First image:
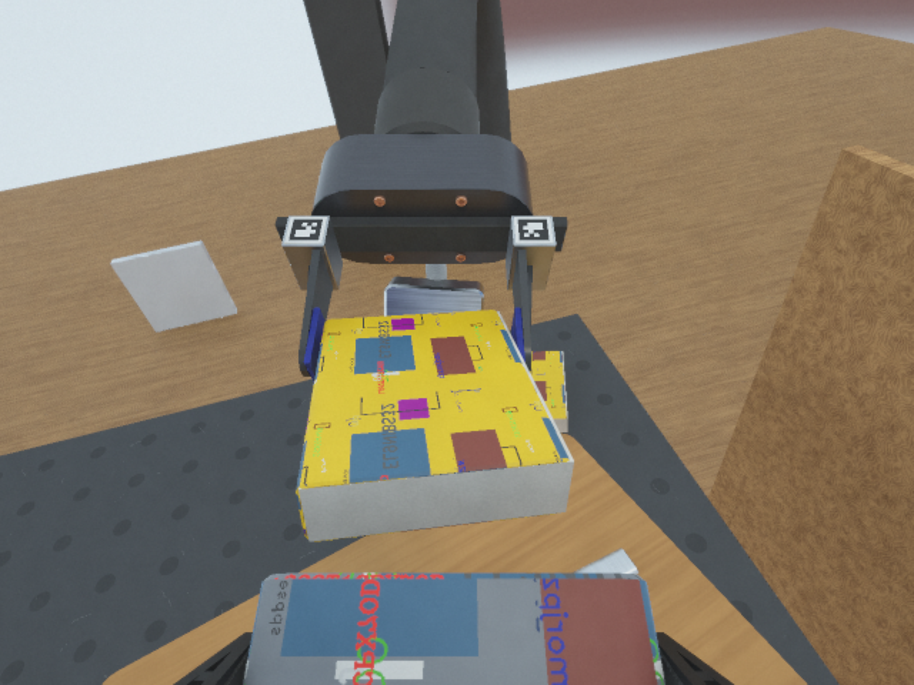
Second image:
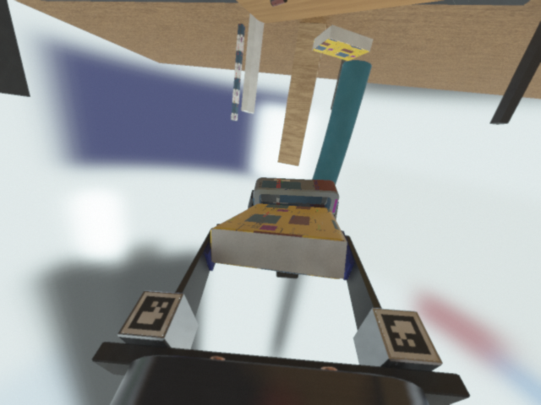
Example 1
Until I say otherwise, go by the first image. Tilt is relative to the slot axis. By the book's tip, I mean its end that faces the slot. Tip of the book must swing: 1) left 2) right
1

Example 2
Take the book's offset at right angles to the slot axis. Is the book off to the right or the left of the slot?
It's off to the left.

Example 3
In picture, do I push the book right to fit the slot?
Yes

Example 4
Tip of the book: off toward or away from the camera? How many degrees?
Toward, 28°
